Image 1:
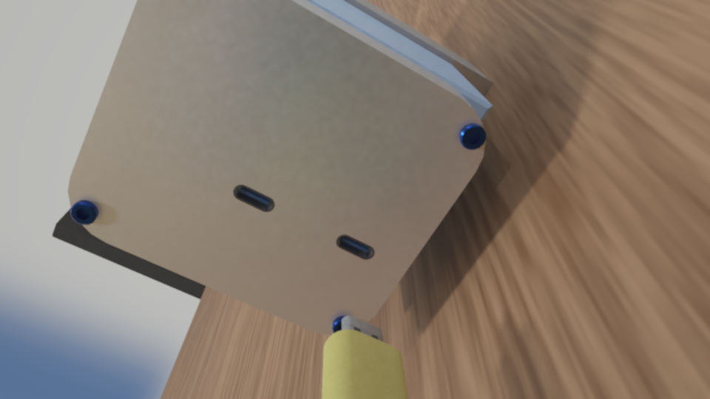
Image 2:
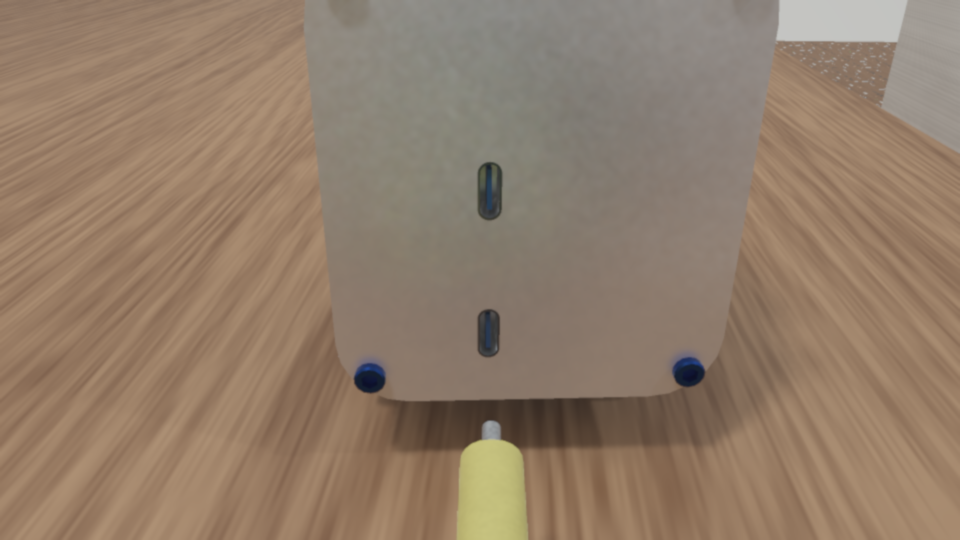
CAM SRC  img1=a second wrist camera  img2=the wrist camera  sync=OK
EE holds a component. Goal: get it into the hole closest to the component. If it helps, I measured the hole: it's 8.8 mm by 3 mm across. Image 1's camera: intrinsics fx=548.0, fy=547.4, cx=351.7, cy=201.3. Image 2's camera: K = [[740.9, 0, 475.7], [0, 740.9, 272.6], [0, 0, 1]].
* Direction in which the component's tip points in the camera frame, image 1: [-0.02, -0.46, 0.89]
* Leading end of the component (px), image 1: (361, 326)
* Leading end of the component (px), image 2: (491, 443)
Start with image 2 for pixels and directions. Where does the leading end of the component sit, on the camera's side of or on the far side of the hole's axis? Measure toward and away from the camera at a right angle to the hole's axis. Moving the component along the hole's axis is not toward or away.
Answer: Far side
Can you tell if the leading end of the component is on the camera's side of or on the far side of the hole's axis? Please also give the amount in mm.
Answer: 1 mm to the far side
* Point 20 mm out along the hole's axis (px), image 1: (358, 297)
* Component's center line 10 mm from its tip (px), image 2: (491, 496)
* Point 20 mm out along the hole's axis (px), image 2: (495, 404)
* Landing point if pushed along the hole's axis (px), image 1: (357, 252)
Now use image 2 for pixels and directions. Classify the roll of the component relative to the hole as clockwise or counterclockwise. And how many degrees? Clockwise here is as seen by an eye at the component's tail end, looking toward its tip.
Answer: 0 degrees
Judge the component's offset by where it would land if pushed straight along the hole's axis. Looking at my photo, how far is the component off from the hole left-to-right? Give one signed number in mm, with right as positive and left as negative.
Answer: -1 mm
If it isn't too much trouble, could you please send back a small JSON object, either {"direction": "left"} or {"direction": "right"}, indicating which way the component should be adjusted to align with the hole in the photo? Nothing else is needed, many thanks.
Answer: {"direction": "right"}
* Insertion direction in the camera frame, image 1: [-0.02, -0.42, 0.91]
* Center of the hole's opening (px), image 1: (355, 247)
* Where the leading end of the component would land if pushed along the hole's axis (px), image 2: (482, 338)
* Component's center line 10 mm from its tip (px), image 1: (364, 365)
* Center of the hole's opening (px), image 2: (488, 333)
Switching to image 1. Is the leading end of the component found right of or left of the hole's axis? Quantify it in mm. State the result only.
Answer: 0 mm
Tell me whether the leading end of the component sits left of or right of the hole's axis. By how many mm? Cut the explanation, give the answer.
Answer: 0 mm
